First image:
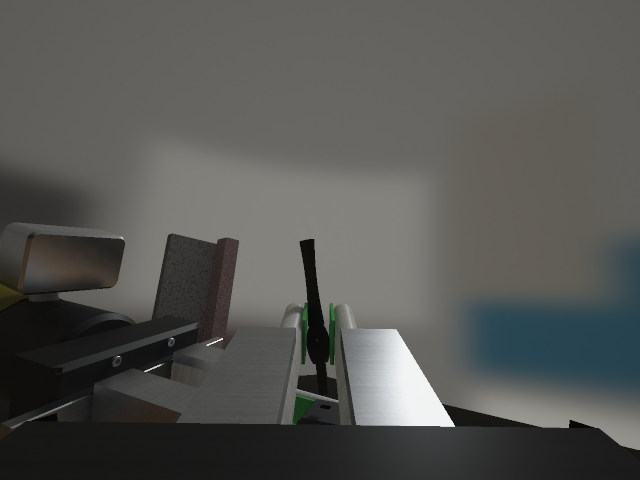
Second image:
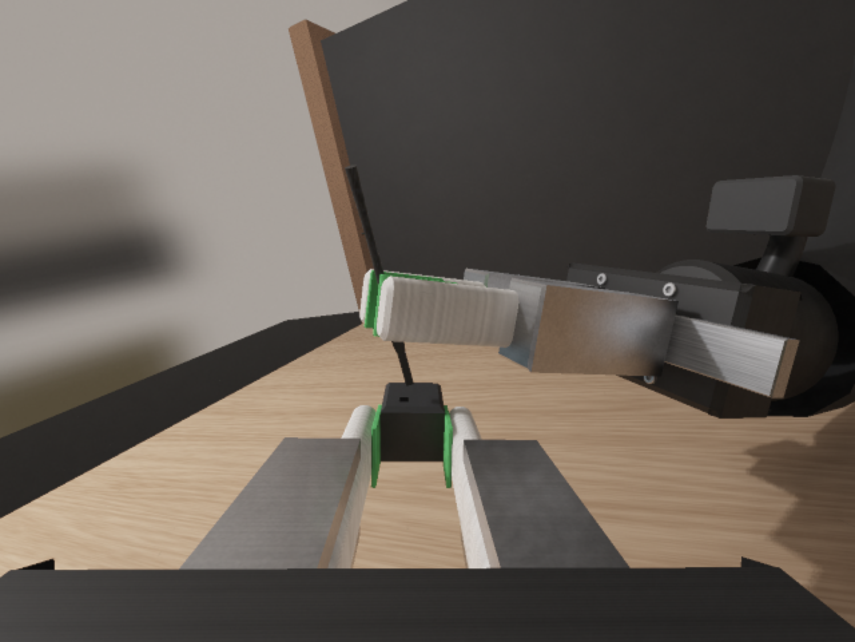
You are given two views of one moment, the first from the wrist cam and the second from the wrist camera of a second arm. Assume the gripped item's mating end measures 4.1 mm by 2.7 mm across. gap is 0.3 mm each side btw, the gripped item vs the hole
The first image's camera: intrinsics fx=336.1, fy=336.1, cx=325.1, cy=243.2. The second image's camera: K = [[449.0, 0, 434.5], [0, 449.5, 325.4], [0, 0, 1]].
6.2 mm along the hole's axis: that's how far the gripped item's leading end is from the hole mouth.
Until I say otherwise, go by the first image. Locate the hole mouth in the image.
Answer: (325, 406)

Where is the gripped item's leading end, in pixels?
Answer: (324, 394)

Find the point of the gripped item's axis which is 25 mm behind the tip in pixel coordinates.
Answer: (317, 334)

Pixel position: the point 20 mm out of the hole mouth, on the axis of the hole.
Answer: (326, 360)

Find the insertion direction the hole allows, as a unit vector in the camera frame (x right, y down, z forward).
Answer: [-0.02, 1.00, 0.00]

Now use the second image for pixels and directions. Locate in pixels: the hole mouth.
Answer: (404, 399)

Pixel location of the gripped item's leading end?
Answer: (409, 382)

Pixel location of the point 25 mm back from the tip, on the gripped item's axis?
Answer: (391, 316)

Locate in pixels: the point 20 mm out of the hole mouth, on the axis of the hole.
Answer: (405, 342)

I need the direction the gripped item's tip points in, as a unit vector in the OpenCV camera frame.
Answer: [0.20, 0.88, 0.43]

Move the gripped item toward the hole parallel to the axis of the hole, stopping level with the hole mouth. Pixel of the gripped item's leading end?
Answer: (409, 399)

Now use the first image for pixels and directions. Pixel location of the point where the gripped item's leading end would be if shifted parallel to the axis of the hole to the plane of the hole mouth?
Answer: (323, 408)

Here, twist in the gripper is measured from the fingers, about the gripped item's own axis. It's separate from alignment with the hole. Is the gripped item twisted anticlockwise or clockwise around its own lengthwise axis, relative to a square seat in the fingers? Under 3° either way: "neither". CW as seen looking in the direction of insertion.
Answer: clockwise

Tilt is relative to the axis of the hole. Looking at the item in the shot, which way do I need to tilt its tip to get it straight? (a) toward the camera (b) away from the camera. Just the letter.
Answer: b

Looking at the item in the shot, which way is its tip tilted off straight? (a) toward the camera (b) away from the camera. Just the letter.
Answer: a

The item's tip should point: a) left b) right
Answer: a

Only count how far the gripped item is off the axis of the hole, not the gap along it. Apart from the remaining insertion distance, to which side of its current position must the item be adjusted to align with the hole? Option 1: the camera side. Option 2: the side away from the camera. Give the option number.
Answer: 2

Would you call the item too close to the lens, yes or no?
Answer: Yes

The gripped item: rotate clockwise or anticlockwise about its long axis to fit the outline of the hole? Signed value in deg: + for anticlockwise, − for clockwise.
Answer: -6

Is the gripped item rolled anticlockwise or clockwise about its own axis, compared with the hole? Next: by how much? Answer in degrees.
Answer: 6° anticlockwise
